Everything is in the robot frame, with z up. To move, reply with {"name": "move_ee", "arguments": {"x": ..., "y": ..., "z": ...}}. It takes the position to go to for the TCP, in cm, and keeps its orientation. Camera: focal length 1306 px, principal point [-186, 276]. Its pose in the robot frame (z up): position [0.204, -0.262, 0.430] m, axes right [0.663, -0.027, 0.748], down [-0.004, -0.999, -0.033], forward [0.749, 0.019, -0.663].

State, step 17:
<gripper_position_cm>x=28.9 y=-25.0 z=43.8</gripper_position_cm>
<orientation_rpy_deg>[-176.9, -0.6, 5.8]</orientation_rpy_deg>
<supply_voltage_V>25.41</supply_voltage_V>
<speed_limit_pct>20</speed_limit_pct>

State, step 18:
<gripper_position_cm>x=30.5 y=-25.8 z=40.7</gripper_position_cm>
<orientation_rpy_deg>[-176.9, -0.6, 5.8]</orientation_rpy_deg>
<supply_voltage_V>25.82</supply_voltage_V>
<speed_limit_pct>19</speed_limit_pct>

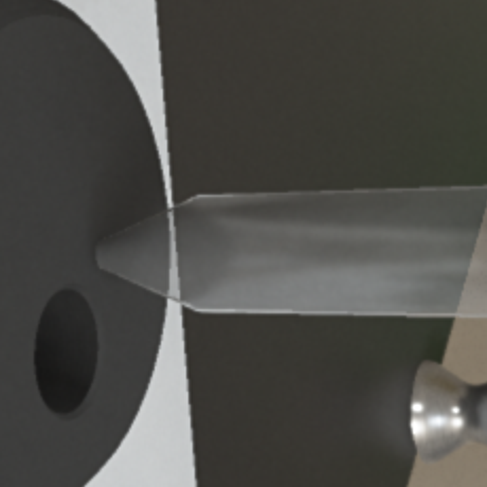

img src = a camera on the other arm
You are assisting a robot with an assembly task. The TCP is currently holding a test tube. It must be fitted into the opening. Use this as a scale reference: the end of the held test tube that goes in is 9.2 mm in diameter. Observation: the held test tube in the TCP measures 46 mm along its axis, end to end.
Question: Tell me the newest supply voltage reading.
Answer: 25.82 V
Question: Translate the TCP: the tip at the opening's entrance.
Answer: {"name": "move_ee", "arguments": {"x": 30.1, "y": -26.6, "z": 40.6}}
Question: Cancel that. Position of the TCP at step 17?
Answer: x=28.9 y=-25.0 z=43.8
